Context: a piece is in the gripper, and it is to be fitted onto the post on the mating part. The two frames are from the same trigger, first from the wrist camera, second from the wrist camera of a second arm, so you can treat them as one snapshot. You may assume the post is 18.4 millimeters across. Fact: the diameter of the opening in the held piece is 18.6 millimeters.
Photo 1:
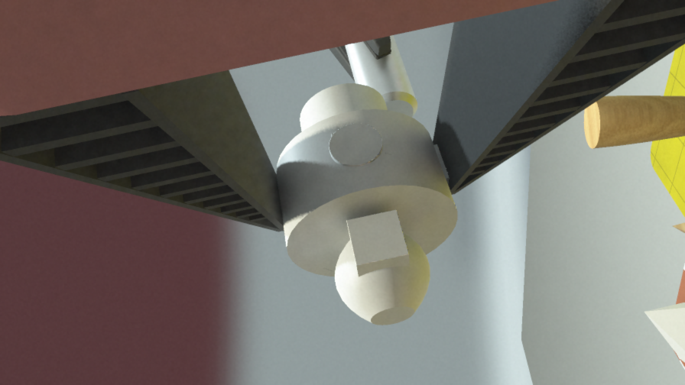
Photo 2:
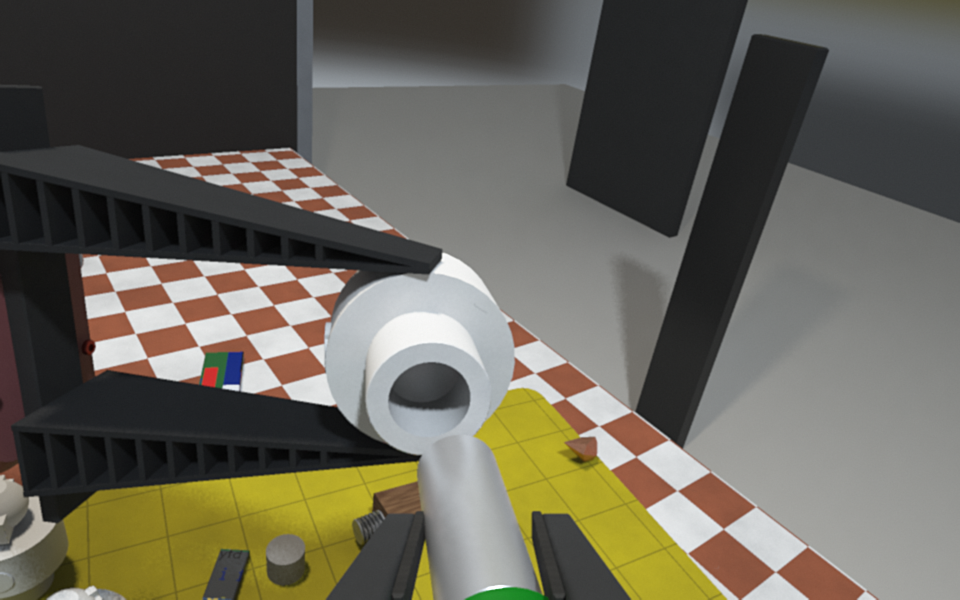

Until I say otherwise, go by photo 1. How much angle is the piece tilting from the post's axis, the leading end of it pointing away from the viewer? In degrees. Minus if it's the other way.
0.0
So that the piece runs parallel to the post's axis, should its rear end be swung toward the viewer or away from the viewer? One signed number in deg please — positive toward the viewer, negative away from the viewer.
0.0
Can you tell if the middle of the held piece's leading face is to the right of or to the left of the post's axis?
left
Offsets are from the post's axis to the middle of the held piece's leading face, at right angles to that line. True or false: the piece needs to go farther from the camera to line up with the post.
True
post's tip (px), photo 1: (392, 115)
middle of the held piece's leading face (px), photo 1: (343, 114)
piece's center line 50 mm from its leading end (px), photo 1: (375, 247)
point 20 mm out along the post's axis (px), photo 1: (407, 161)
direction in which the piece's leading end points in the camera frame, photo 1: [-0.18, -0.81, 0.56]
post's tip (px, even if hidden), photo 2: (455, 465)
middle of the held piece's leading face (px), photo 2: (429, 400)
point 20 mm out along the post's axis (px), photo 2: (445, 424)
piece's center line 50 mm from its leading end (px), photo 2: (414, 325)
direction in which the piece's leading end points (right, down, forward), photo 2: [0.16, 0.30, -0.94]
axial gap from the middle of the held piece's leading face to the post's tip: 1 mm
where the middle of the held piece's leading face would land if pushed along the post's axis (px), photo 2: (430, 402)
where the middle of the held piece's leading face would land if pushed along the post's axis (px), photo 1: (342, 112)
